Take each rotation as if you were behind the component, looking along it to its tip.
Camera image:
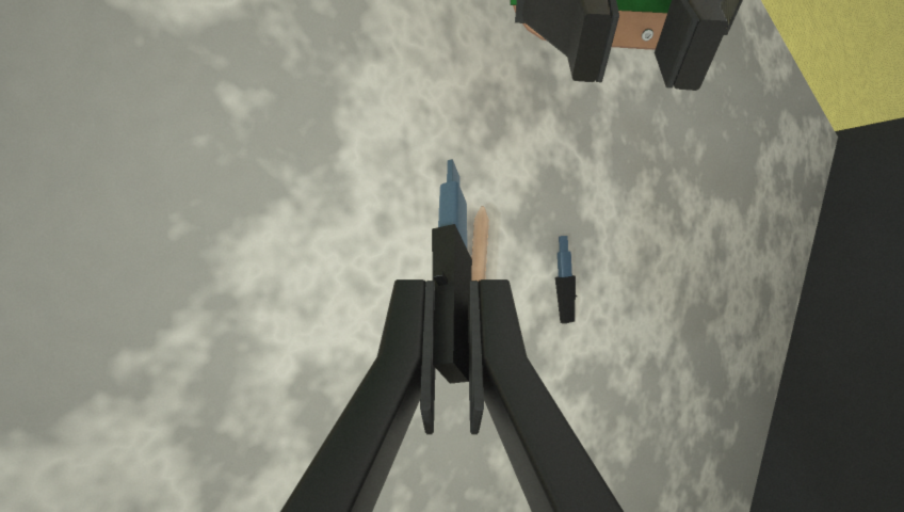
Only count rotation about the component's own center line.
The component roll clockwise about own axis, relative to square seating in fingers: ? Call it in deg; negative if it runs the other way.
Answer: -18
